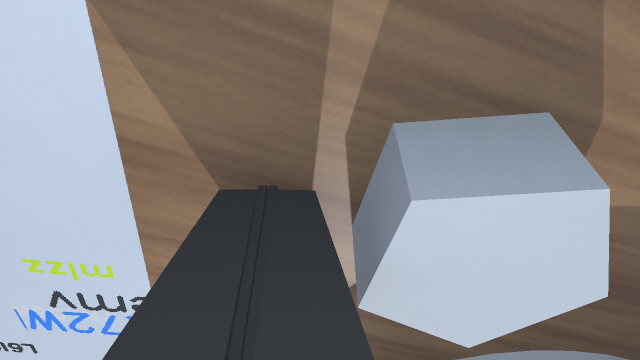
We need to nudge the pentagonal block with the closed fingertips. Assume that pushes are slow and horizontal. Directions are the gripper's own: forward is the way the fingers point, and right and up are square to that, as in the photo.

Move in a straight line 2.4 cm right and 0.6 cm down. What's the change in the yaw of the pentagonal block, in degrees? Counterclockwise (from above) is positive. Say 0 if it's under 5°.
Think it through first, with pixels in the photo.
The push goes from [270, 210] to [384, 231].
In the photo, it goes mostly right.
The center of mass is at [471, 232]. Projected to the push's height, it's at [462, 210].
The push's line passes below the center of mass.
Pushing right, below the center of mass, turns it counterclockwise.
Answer: 18
